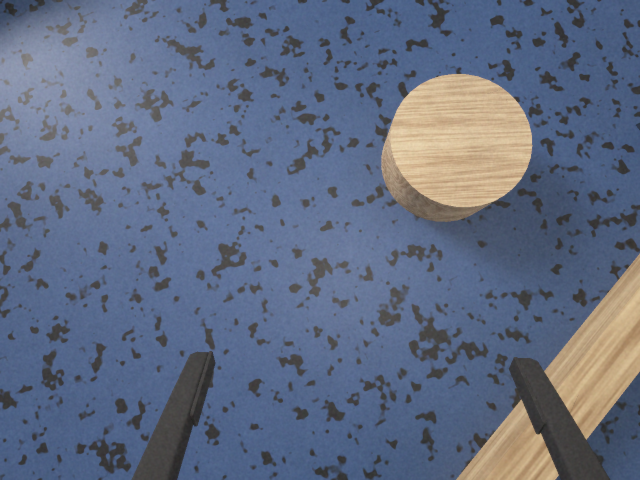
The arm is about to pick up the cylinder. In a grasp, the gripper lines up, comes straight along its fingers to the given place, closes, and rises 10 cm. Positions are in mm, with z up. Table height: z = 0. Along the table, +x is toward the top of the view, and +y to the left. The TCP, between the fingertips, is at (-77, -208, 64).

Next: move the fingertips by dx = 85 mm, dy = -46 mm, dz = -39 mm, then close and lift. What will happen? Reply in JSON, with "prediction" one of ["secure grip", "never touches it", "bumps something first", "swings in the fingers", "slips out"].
{"prediction": "secure grip"}

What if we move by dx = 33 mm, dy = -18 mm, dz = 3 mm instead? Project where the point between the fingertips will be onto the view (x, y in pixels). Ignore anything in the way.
(418, 251)
